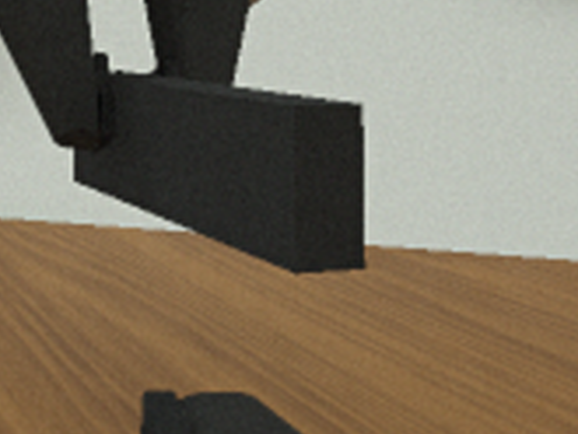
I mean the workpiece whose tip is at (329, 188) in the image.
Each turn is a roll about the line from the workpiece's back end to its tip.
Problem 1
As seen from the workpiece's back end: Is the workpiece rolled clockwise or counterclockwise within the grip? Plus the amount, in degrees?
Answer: 6° clockwise
